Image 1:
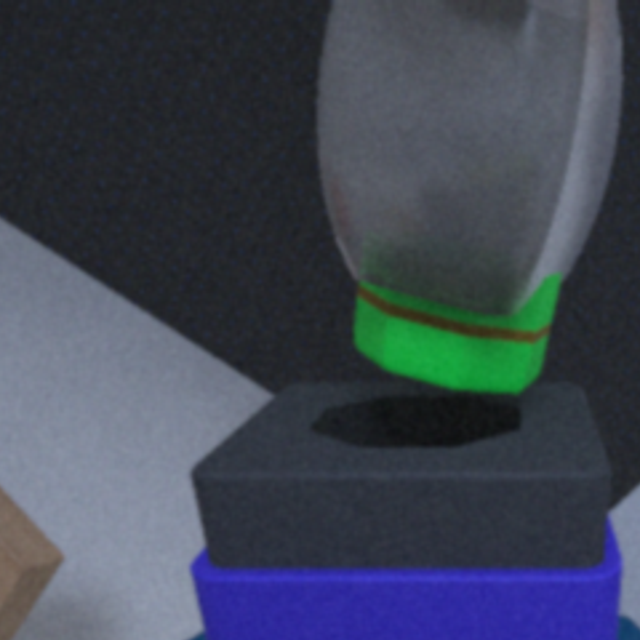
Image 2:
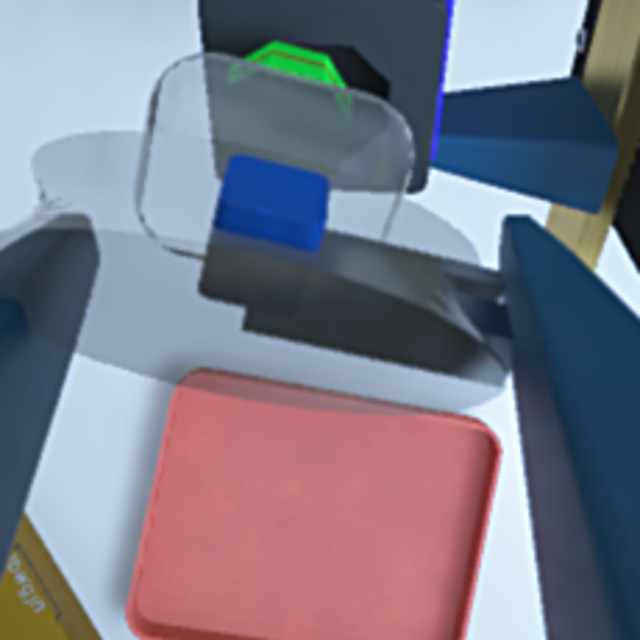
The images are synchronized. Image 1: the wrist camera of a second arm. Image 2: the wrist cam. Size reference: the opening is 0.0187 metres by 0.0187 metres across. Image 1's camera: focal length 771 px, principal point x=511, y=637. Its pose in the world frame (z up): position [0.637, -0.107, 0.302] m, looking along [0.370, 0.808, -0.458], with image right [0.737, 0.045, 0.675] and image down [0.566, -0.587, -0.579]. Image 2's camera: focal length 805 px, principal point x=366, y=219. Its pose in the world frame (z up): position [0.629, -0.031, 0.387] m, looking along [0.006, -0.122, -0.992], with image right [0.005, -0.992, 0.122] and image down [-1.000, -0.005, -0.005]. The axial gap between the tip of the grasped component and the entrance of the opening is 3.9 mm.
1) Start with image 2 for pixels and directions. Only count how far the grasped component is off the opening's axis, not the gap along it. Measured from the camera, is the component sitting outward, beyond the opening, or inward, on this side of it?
Inward

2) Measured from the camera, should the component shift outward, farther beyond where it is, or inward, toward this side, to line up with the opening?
Outward

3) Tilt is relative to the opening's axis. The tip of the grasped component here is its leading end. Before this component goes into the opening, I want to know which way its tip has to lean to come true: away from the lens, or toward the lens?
Toward the lens

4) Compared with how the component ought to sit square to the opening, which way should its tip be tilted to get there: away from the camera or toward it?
Toward it

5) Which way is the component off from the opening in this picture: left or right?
left

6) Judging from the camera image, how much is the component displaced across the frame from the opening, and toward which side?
4.7 mm toward the left
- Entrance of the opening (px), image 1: x=419, y=418
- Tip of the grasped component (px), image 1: x=447, y=364
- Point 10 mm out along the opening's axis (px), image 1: x=412, y=300
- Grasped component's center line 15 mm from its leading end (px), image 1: x=477, y=183
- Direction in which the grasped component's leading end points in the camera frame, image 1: [-0.21, 0.84, 0.51]
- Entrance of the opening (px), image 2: x=322, y=103
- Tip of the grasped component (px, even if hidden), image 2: x=286, y=103
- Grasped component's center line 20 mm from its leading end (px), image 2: x=273, y=171
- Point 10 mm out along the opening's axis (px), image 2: x=317, y=147
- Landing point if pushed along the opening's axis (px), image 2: x=289, y=87
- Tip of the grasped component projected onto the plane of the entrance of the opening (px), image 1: x=449, y=406

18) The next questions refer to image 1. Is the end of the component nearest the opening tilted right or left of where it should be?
left

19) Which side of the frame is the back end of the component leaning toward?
Right
